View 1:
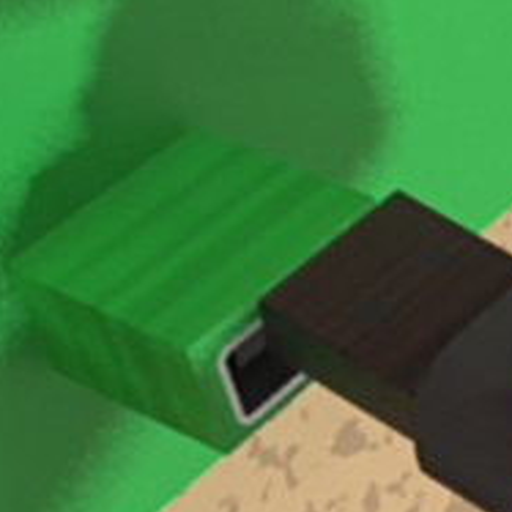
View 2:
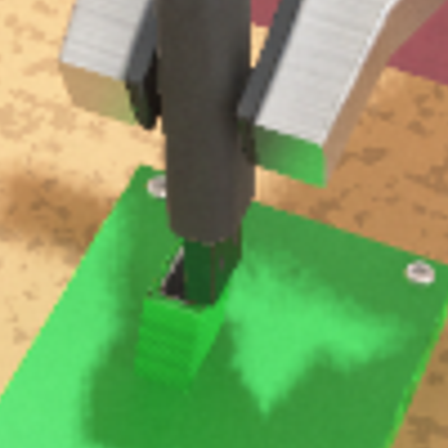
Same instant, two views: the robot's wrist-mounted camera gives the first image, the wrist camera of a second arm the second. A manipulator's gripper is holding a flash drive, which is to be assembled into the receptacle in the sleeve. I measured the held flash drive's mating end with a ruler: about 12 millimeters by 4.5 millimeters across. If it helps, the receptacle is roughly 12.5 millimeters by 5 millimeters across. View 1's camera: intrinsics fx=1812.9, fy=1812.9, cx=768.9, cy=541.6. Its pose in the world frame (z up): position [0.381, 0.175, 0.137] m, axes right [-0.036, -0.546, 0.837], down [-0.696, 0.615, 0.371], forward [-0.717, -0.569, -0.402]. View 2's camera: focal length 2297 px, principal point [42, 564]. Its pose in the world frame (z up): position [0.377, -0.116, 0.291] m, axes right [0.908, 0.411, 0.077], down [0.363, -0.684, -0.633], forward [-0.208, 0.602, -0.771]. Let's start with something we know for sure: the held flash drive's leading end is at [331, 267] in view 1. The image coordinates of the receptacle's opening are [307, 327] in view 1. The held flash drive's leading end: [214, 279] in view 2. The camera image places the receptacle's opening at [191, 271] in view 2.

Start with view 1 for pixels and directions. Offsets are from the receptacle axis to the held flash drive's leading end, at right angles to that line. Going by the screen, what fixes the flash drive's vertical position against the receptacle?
Bring it lower
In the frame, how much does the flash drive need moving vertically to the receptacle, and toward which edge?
3.8 mm, toward the bottom edge
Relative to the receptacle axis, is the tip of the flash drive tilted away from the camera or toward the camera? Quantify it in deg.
Toward, 8°
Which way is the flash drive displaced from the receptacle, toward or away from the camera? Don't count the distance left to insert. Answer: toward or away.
toward
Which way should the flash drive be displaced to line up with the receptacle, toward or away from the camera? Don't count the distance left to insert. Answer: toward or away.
away
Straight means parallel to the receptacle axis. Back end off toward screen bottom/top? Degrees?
Toward screen bottom, 7°
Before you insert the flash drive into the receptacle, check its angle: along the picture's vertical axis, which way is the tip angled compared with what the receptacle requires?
Up
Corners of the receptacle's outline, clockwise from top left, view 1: [221, 357], [367, 237], [384, 300], [245, 420]
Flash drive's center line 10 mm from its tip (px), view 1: [464, 347]
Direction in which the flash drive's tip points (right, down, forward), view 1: [-0.83, -0.49, 0.27]
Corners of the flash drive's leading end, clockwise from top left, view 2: [213, 251], [242, 256], [215, 308], [184, 302]
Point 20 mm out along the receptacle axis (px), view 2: [210, 164]
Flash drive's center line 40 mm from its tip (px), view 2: [204, 38]
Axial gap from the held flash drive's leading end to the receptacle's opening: 1.5 mm
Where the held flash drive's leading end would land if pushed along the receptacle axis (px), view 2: [212, 287]
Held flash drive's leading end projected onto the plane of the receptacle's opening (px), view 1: [312, 259]
